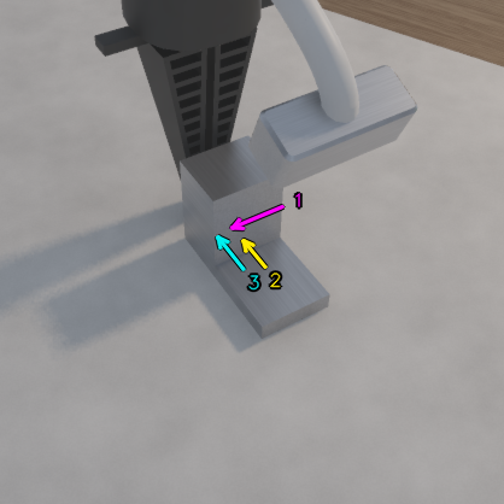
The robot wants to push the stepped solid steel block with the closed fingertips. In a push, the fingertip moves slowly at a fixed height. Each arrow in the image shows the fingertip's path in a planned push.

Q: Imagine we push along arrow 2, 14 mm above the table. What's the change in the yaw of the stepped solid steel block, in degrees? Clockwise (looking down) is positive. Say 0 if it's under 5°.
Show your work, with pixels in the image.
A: The push goes from [265, 267] to [243, 240].
In the image, it goes mostly up.
The center of mass is at [239, 222]. Projected to the push's height, it's at [239, 235].
The push's line passes through the center of mass.
Pushing up, through the center of mass, slides it with almost no turn.
Answer: 0
